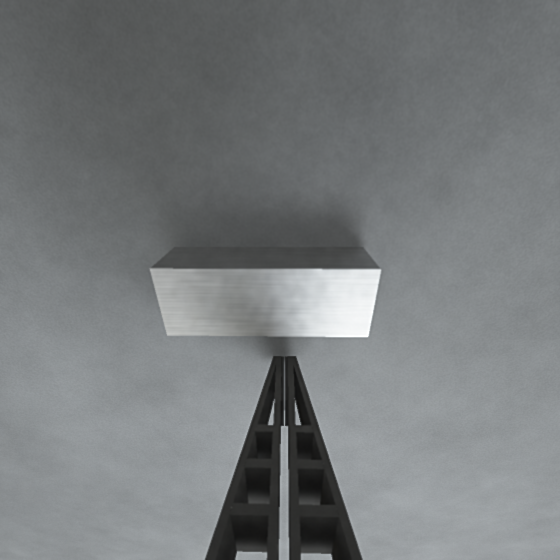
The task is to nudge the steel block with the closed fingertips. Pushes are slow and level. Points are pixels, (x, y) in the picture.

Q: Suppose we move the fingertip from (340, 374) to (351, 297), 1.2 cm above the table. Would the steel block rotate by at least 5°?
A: Yes
